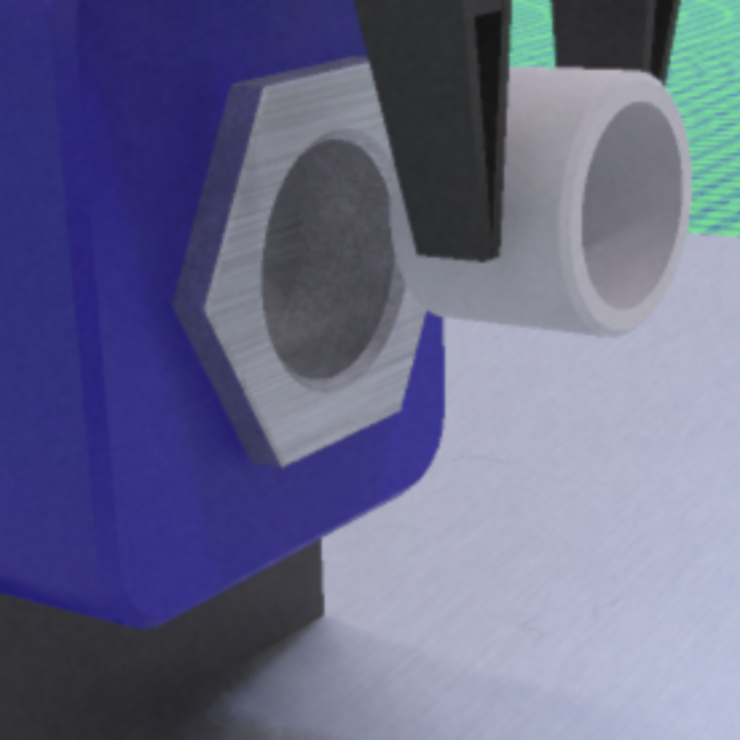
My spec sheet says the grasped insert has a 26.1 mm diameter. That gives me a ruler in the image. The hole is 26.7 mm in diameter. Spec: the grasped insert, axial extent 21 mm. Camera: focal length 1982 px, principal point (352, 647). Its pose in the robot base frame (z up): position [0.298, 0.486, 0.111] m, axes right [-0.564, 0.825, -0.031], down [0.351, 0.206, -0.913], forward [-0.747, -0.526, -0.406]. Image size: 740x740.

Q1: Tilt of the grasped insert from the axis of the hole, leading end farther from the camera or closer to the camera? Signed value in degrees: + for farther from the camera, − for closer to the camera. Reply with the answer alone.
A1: 3

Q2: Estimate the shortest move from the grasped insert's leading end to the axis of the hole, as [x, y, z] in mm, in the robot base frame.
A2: [0.1, 0.0, -9.0]

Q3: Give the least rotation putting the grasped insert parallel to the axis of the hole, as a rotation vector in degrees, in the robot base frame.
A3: [-2, 0, 2]

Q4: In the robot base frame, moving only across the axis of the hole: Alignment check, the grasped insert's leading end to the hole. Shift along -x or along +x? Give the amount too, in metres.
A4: 0.0001 m +x

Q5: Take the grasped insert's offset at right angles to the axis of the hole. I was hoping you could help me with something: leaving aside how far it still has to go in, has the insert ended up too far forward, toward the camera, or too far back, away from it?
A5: forward

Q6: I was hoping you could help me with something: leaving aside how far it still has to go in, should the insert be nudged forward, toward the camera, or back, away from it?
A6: back

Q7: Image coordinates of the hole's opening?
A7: (339, 262)

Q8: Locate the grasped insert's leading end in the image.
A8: (461, 193)

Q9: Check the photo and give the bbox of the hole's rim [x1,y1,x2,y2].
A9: [268, 140, 403, 380]

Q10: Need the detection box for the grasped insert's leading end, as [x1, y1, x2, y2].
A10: [389, 65, 527, 317]

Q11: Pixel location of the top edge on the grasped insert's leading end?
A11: (475, 66)

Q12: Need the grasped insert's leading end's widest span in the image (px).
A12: 252

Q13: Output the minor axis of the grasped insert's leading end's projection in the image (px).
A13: 136

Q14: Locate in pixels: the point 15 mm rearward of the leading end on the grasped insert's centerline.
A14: (584, 203)

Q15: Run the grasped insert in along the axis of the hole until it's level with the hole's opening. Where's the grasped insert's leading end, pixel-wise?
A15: (336, 181)

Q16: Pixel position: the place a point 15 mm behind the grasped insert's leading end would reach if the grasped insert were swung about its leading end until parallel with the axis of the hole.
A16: (587, 206)
